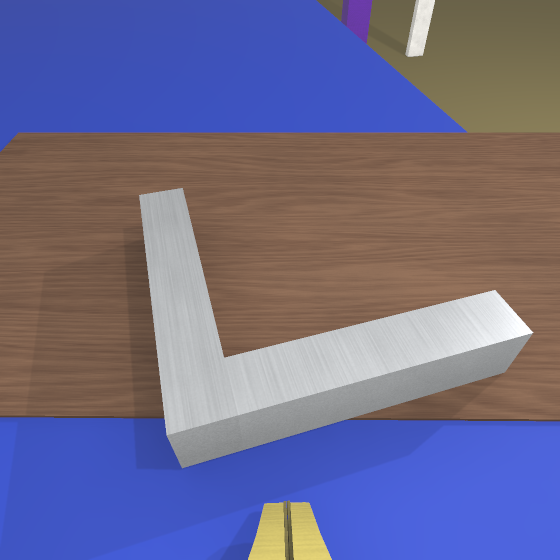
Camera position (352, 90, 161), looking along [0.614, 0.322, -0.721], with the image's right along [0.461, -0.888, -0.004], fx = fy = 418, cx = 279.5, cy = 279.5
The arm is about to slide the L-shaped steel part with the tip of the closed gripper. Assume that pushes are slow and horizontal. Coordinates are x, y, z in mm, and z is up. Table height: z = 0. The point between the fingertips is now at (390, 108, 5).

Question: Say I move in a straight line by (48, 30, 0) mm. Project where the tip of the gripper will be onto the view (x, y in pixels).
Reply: (274, 367)

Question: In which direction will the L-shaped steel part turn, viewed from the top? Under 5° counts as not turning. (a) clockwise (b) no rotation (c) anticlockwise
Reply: b
